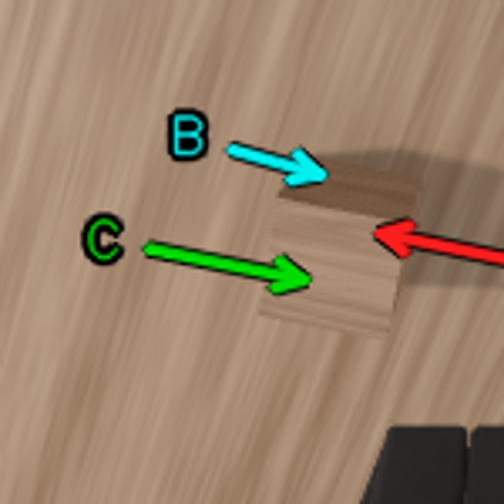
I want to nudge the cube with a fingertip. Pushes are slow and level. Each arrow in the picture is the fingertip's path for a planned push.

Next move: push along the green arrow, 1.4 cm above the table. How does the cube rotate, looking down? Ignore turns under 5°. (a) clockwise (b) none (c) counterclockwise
c
